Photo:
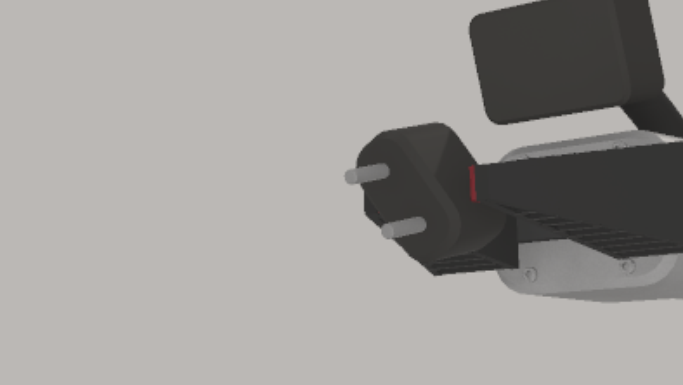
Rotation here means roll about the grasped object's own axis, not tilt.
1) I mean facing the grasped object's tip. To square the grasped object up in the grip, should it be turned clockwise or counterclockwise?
clockwise
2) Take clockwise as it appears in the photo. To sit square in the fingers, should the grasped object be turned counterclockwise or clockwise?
clockwise
